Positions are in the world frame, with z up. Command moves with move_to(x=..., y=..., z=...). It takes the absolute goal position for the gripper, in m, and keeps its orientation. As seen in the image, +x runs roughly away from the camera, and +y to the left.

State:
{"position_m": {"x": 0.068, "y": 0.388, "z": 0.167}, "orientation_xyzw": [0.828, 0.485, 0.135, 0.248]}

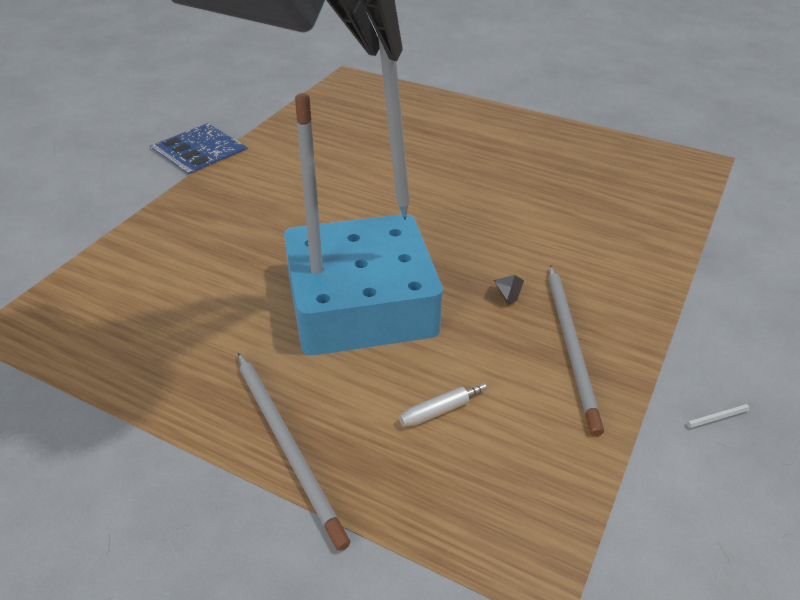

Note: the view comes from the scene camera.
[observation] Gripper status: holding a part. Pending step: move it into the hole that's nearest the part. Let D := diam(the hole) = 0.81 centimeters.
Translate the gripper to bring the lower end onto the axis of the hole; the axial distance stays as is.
move_to(x=0.068, y=0.388, z=0.167)

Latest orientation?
[0.828, 0.485, 0.135, 0.248]
